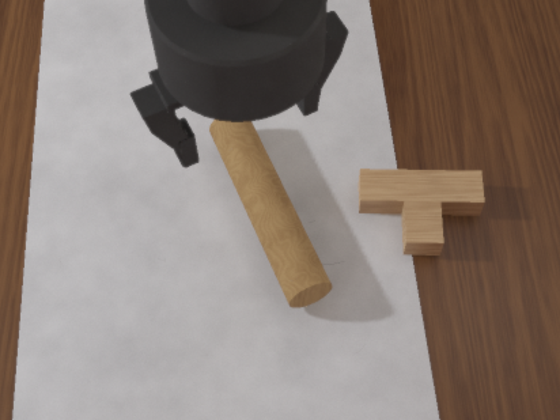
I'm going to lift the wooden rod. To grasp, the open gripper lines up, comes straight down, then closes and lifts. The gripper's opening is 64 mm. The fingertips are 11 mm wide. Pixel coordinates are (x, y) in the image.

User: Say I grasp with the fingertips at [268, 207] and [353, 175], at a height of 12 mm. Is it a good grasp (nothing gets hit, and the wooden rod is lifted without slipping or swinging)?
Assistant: No
